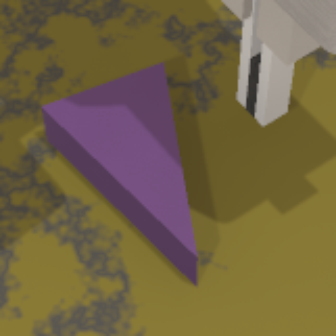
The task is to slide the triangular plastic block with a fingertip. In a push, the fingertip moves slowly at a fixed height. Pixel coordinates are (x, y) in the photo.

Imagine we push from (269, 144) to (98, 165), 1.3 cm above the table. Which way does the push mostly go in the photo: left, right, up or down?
left

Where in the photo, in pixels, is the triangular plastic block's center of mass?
(133, 155)

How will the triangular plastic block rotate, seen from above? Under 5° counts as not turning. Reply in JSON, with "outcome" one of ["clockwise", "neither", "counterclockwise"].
{"outcome": "clockwise"}
